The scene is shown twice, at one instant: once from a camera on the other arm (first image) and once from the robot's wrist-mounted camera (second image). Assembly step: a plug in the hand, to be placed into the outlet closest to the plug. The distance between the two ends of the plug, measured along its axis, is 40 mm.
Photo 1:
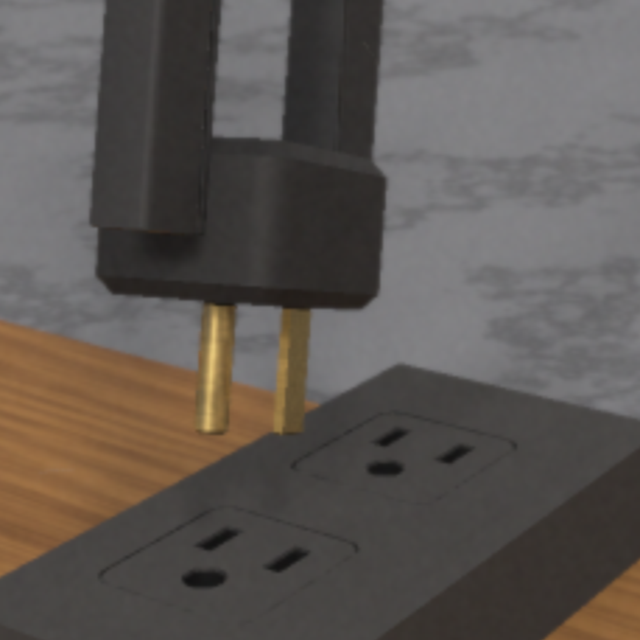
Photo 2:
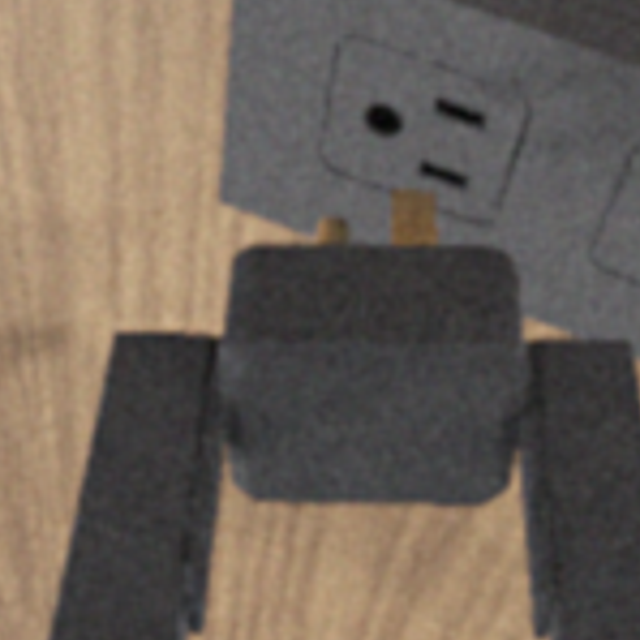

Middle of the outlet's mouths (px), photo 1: (230, 562)
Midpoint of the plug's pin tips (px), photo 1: (231, 431)
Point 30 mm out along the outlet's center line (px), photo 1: (224, 367)
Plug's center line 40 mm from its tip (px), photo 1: (251, 148)
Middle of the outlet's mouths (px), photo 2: (419, 134)
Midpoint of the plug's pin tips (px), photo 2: (375, 227)
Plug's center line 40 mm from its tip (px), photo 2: (371, 441)
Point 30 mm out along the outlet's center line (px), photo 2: (351, 268)
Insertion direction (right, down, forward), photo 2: [0.33, -0.73, 0.60]
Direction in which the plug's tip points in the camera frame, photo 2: [0.00, -0.73, 0.68]
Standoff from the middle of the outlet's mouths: 20.5 mm
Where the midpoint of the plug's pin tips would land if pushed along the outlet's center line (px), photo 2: (420, 138)
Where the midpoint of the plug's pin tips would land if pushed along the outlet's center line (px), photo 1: (235, 562)

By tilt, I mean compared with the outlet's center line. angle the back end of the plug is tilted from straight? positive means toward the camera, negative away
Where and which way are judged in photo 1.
-18.3°

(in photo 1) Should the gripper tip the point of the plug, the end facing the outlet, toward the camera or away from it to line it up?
Away from it

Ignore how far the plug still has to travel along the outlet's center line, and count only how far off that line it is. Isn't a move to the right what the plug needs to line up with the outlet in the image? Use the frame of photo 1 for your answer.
No

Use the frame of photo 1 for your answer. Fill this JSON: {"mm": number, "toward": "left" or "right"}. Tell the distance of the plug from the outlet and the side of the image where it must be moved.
{"mm": 0.7, "toward": "left"}

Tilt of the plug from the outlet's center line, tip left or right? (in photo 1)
Left

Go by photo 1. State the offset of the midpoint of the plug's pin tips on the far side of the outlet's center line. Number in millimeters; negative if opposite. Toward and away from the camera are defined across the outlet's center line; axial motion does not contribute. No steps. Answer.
-0.3

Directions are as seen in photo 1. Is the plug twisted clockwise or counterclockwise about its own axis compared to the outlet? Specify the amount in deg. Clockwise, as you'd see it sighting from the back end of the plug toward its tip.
Counterclockwise, 9.0°
